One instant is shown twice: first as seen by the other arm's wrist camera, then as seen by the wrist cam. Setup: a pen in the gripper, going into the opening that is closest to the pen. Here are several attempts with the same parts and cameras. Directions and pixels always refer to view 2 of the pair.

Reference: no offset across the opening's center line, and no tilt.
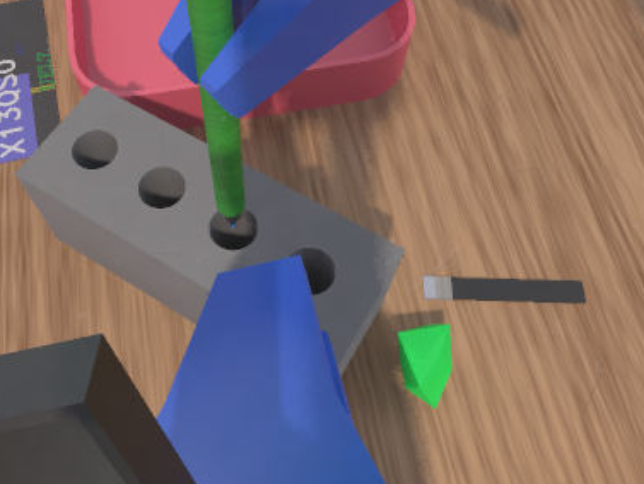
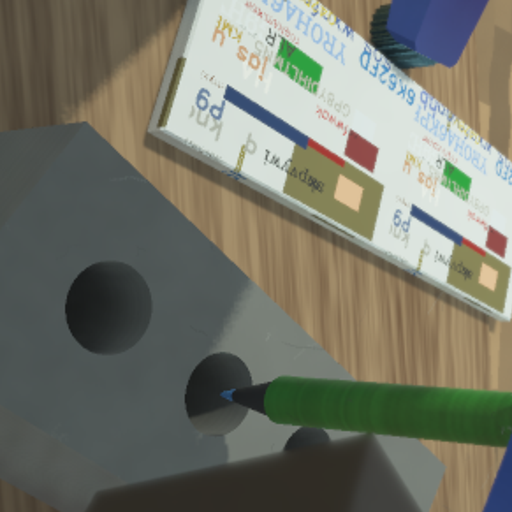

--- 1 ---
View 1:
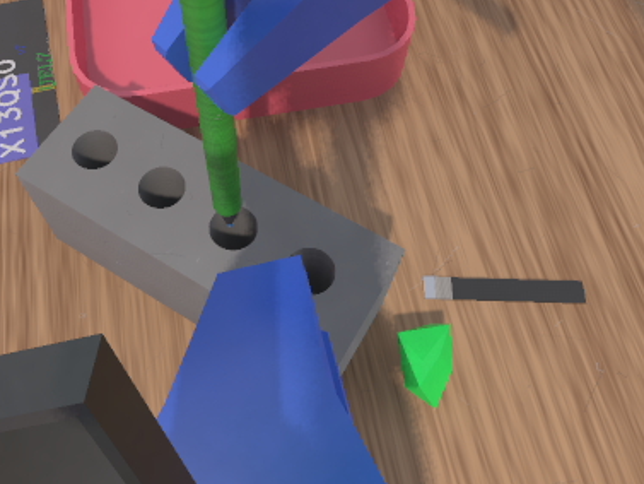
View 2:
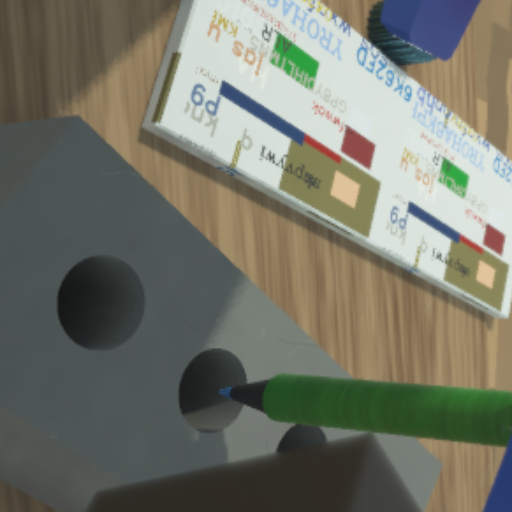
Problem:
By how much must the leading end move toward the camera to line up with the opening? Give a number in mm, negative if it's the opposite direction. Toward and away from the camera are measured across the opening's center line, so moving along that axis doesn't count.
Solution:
1
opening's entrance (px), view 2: (214, 390)
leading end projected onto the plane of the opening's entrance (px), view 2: (218, 391)

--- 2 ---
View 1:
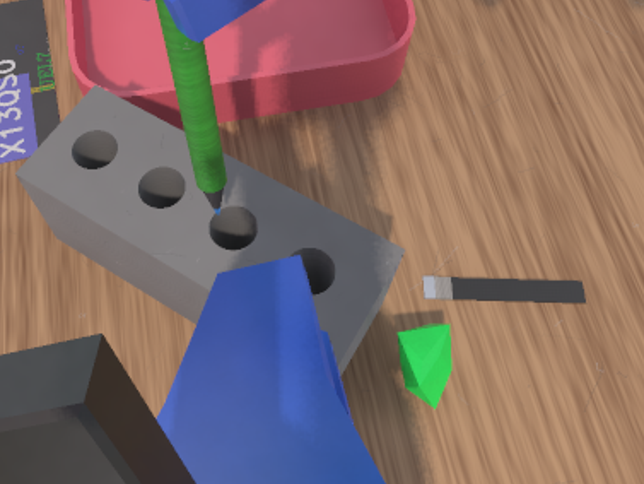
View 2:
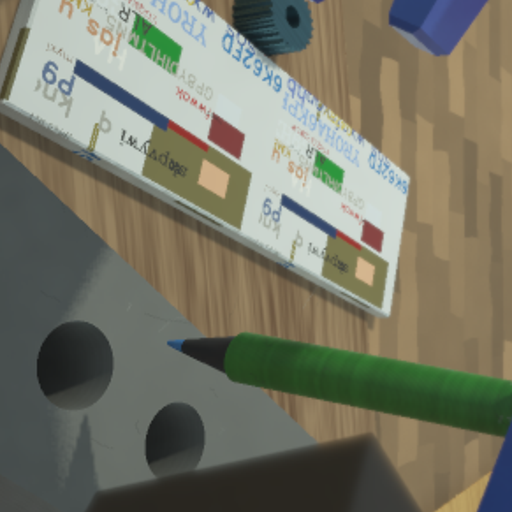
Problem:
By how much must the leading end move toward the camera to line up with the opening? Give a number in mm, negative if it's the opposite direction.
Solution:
4
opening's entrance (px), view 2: (76, 365)
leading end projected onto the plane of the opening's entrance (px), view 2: (95, 344)

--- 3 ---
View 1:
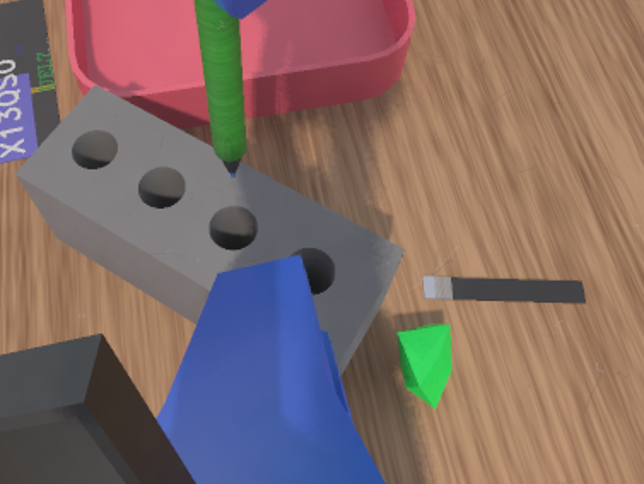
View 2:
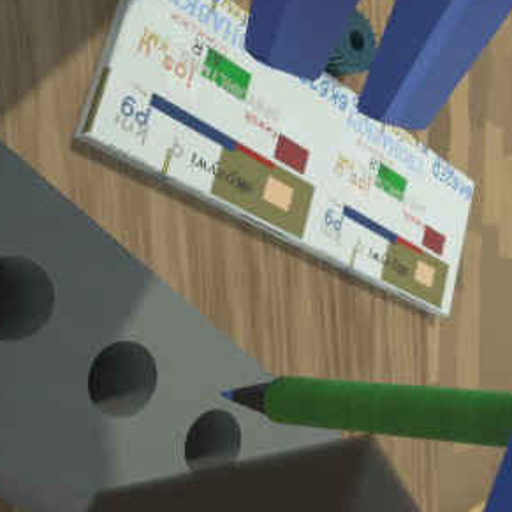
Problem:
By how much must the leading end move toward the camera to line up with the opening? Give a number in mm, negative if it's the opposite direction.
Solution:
-1
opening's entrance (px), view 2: (123, 379)
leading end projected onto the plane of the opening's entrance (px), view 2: (117, 384)

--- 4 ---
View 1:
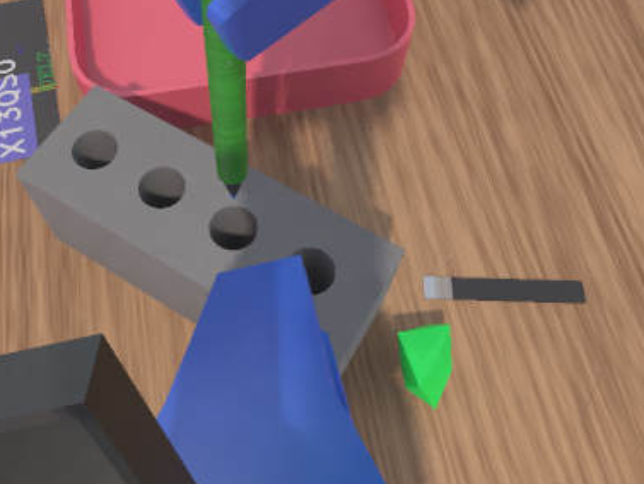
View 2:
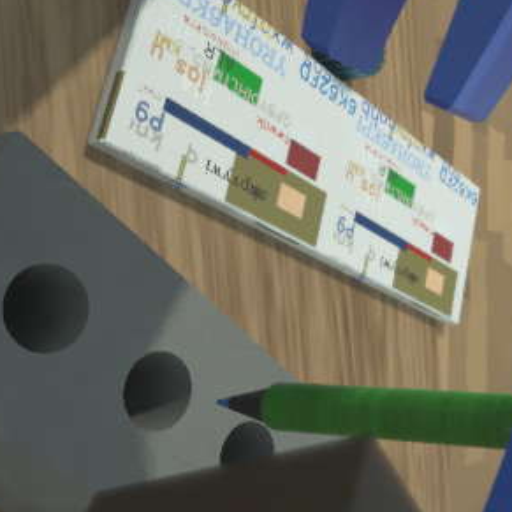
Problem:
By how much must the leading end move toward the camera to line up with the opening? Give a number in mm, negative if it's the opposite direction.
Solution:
-1
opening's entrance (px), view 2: (158, 391)
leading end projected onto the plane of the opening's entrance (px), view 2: (154, 399)
